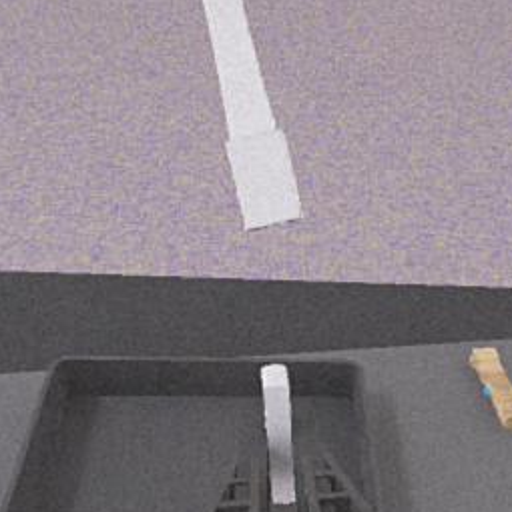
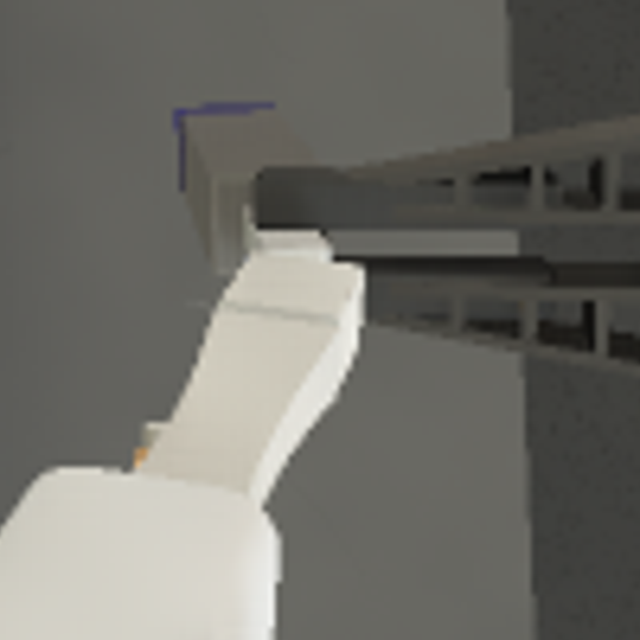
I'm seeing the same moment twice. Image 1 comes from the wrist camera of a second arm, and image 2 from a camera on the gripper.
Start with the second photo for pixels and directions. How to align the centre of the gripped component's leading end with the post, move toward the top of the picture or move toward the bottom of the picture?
down
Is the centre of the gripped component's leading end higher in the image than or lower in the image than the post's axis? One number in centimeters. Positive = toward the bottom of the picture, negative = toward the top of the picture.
-0.20
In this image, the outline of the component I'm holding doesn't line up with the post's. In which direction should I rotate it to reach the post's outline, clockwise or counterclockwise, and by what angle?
Counterclockwise, 5°.
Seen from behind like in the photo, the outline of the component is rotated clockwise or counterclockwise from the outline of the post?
clockwise
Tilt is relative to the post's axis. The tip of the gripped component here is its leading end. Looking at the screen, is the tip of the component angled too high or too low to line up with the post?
Too high
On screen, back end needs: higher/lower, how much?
Higher, 10°
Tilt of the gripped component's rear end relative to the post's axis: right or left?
left
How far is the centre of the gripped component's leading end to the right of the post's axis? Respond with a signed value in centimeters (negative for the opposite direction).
-0.24
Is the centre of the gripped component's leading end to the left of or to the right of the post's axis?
left
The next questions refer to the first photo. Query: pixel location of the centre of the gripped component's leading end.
(276, 224)
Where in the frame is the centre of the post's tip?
(274, 371)
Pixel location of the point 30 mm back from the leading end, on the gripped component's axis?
(229, 26)
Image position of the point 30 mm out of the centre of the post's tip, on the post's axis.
(262, 207)
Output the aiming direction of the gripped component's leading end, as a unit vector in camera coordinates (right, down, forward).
[0.22, 0.94, 0.26]
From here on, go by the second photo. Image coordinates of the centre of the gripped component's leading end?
(304, 300)
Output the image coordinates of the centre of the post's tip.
(298, 270)
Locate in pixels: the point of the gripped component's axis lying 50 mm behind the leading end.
(175, 537)
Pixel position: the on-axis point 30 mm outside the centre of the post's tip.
(332, 328)
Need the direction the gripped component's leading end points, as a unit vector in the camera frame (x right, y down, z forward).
[0.24, -0.50, 0.83]
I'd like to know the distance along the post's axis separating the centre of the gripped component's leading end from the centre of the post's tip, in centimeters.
2.64 cm
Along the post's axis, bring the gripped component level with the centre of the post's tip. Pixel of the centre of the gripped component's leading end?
(277, 252)
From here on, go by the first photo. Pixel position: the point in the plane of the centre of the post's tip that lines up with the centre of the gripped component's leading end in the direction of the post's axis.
(284, 364)
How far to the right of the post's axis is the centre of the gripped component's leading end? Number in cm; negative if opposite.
0.20
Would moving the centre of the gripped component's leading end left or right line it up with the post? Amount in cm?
left, 0.20 cm
